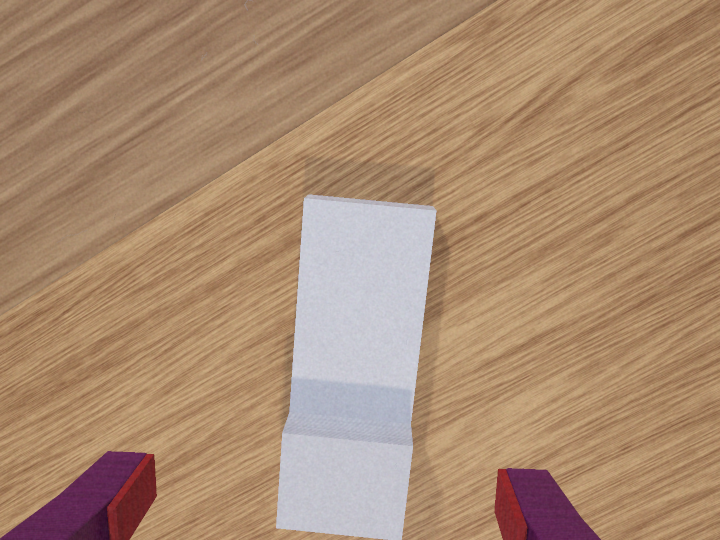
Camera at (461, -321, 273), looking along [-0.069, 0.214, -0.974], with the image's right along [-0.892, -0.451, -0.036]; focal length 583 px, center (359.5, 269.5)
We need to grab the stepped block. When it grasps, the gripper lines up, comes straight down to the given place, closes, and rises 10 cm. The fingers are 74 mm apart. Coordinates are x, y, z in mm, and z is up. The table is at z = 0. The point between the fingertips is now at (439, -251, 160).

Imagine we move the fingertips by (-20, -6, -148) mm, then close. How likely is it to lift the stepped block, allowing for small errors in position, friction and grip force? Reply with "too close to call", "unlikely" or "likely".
unlikely

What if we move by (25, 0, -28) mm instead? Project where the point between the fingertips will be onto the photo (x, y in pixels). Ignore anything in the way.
(248, 379)

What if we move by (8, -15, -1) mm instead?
(321, 404)

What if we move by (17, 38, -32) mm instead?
(222, 499)

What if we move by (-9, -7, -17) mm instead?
(376, 434)

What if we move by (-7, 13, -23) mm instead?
(336, 479)

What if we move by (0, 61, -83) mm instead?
(274, 483)

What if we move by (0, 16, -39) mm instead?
(312, 449)
